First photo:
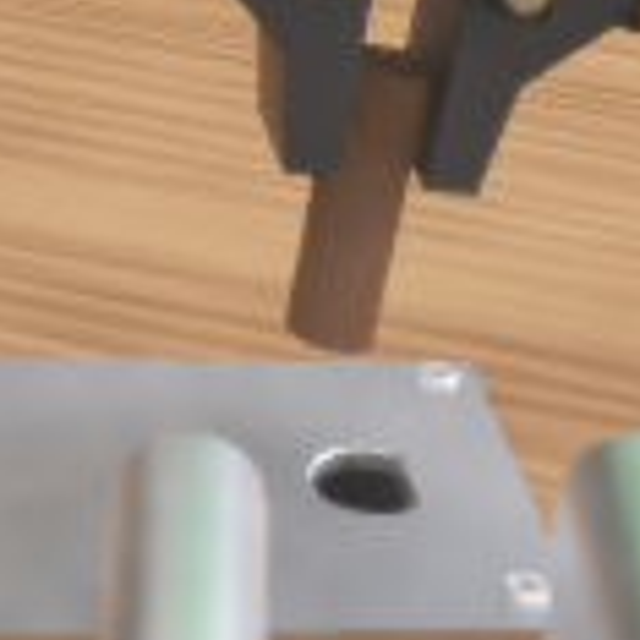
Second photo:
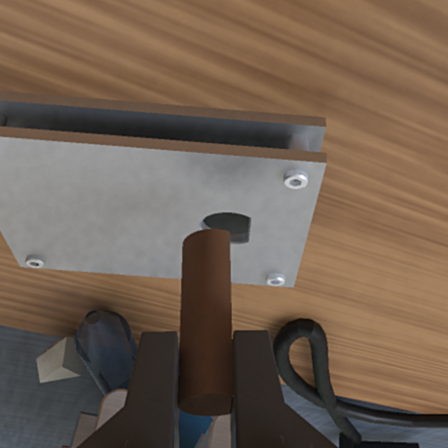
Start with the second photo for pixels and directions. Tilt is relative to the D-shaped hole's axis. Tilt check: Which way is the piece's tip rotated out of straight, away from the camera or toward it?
The tip is rotated 2° away from the camera.
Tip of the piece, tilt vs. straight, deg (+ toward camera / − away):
-2°
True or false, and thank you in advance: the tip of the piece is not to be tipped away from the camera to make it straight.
True
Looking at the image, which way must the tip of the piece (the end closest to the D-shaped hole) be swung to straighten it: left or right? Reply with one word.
right
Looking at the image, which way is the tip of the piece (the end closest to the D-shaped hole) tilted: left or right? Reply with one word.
left
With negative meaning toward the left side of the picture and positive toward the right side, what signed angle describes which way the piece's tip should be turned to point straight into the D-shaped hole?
+5°
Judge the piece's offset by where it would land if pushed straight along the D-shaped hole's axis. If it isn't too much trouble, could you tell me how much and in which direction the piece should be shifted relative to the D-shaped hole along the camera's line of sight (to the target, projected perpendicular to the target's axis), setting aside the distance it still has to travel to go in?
13.8 mm away from the camera
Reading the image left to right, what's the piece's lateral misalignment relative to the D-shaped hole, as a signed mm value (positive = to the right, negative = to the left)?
-3.6 mm
